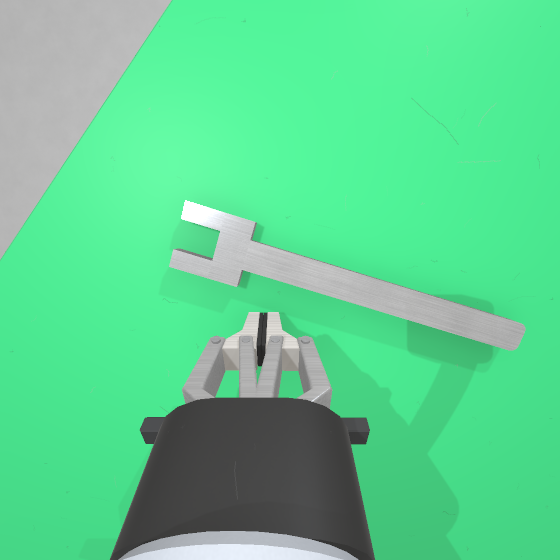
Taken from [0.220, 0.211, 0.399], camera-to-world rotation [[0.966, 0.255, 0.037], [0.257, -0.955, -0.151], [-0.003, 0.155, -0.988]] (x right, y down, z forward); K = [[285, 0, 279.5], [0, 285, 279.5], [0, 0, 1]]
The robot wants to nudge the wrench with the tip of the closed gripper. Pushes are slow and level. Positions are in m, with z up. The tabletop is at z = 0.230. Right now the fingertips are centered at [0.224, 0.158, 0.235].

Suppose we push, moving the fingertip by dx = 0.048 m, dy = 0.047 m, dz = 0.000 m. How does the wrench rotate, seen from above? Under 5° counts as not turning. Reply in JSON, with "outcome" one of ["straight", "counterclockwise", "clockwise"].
{"outcome": "straight"}

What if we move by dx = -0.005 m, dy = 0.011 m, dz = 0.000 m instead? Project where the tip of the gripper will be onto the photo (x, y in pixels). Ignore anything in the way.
[261, 302]

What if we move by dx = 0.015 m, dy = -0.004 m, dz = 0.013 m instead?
[287, 343]
